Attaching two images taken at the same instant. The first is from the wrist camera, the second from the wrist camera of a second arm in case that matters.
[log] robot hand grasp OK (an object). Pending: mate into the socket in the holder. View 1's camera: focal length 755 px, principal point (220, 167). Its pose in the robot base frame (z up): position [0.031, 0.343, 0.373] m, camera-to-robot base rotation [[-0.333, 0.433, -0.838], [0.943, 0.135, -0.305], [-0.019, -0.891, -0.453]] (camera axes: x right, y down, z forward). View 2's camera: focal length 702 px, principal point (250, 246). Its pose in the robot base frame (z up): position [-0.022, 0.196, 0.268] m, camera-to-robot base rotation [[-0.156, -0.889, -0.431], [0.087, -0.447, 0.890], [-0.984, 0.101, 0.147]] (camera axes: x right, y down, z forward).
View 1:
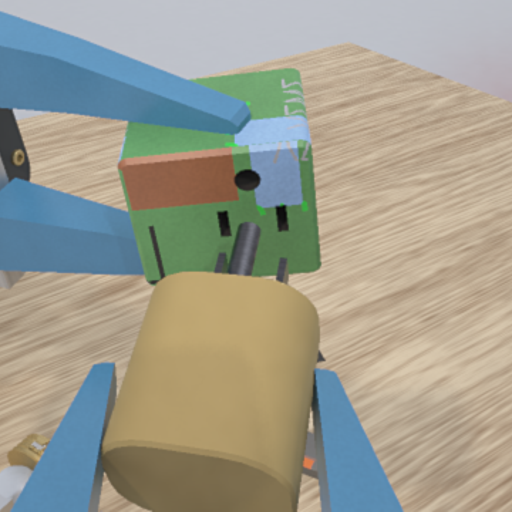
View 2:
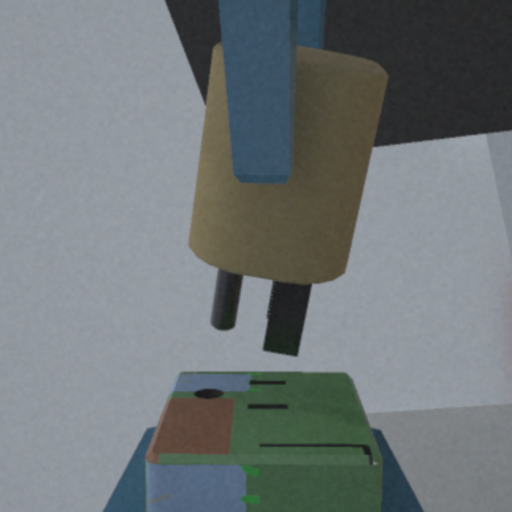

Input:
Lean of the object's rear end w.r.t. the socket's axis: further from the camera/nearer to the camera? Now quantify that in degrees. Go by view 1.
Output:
10.3 deg further

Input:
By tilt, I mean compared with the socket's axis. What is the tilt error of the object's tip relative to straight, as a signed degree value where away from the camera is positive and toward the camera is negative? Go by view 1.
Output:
-10.3°

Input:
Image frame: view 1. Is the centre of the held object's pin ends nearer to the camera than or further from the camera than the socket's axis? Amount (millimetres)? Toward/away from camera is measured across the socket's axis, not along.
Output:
2.5 mm further
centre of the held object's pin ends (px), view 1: (252, 247)
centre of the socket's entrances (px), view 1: (250, 202)
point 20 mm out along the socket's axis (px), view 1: (252, 264)
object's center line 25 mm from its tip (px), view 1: (228, 353)
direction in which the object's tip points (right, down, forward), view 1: [0.20, -0.69, 0.70]
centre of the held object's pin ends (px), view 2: (253, 331)
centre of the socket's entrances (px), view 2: (240, 393)
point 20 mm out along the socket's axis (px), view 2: (239, 288)
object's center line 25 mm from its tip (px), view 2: (275, 203)
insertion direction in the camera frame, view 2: [0.00, 0.99, 0.15]
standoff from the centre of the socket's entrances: 12.0 mm
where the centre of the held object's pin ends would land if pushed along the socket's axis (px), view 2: (253, 394)
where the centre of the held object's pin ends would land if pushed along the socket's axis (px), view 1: (251, 211)

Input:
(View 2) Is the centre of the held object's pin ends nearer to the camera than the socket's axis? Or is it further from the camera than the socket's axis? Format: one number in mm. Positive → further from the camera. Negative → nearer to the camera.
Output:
-0.2
